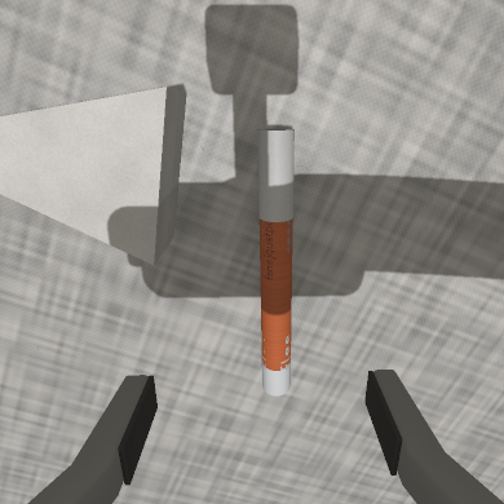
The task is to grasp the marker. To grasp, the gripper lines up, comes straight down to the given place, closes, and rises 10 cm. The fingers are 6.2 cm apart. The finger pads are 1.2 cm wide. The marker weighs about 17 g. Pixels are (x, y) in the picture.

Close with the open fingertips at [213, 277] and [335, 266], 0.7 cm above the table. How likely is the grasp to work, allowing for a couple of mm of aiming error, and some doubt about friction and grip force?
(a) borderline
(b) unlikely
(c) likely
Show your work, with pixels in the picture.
Way in: clear.
The fingers overlap it by 0.9 cm from their tips.
Width at the pads: 1.6 cm
Once gripped, the pads press on it head-on.
Weight: about 17 g
Center of mass: [276, 273], 0.1 cm horizontally from the middle of where it's gripped
The pads can hold that.
Answer: c
